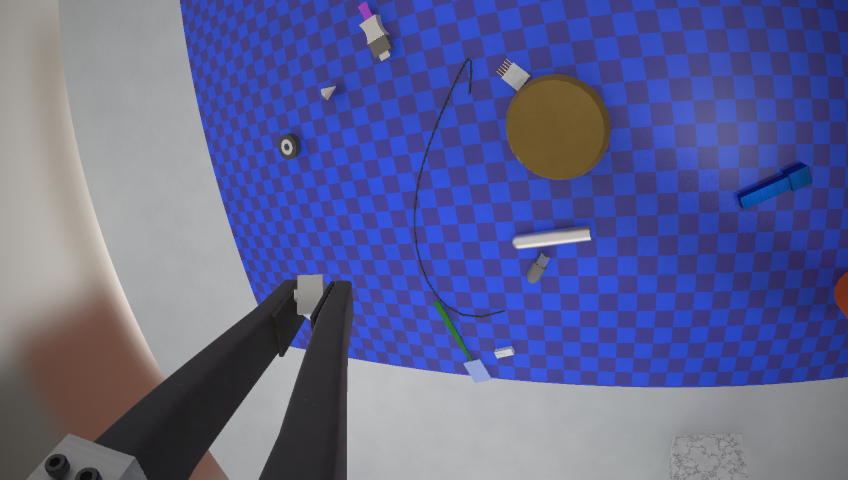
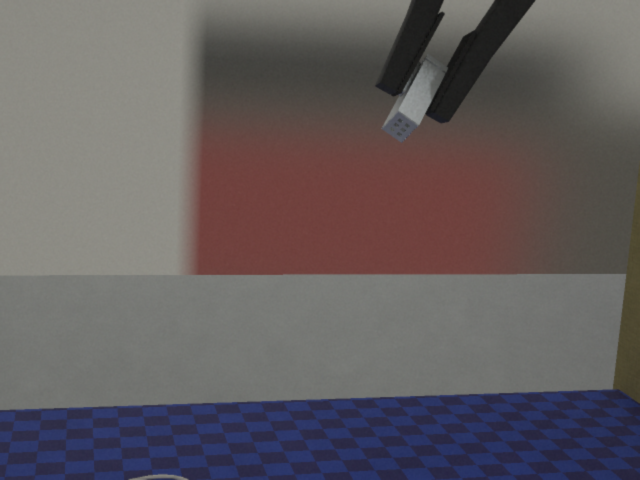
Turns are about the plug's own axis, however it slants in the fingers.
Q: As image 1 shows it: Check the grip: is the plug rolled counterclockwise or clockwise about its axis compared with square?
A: Counterclockwise

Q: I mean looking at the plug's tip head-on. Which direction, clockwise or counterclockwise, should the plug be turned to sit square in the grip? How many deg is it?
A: Counterclockwise, 4 degrees
